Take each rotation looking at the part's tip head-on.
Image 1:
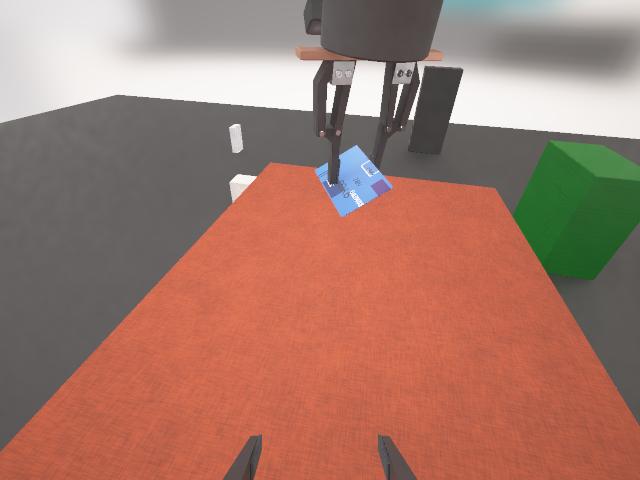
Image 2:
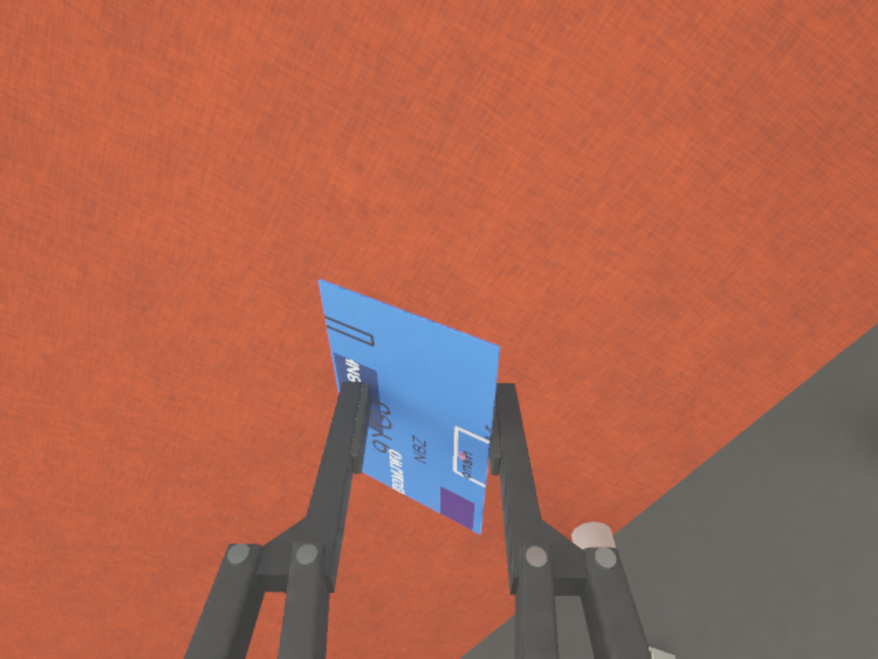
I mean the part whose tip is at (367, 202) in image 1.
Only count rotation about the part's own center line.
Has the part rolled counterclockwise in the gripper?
Yes
